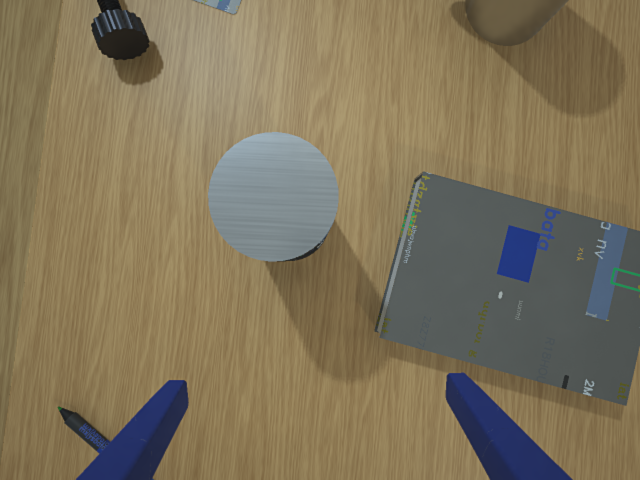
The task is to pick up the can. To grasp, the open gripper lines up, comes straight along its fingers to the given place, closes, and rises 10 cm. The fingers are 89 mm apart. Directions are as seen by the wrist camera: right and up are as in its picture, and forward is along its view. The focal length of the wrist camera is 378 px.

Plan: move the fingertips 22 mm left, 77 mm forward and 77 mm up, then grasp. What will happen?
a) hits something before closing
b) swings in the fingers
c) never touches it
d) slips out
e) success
e
